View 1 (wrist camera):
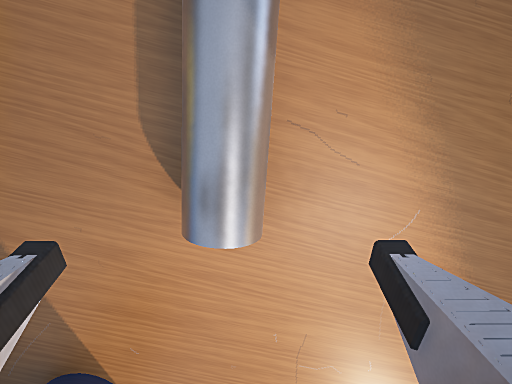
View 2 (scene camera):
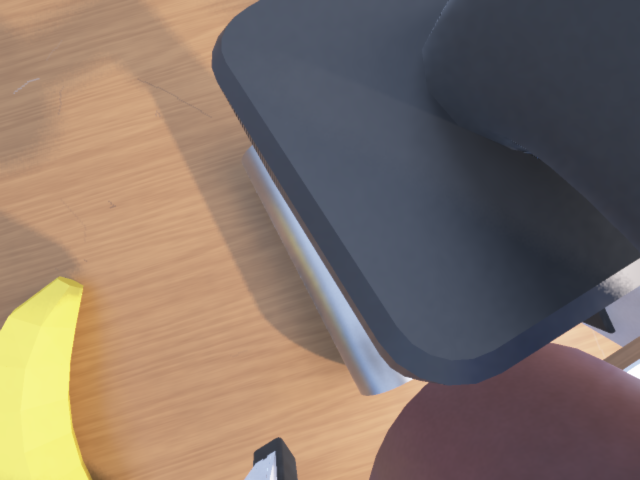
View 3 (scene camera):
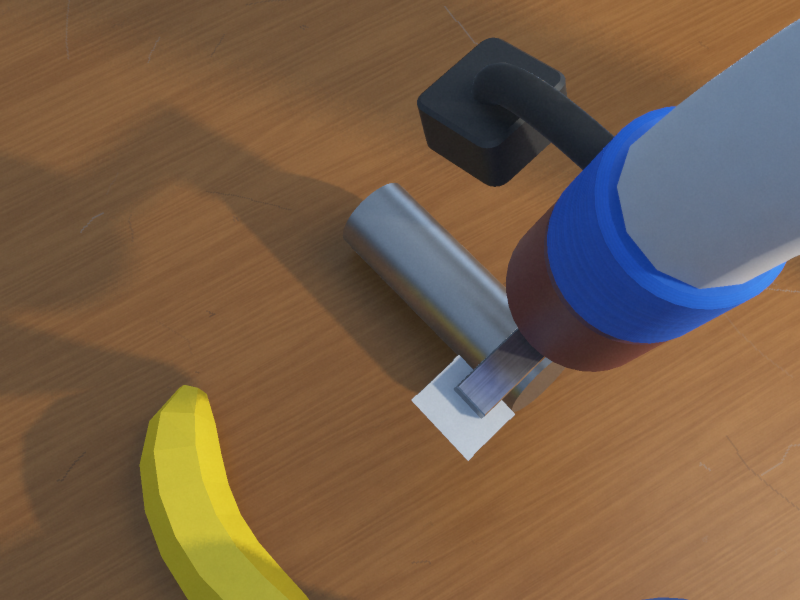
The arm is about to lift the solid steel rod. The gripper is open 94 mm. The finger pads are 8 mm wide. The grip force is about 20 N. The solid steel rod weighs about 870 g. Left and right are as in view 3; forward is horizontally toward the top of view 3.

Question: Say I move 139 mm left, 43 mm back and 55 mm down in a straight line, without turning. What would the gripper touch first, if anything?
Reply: The solid steel rod
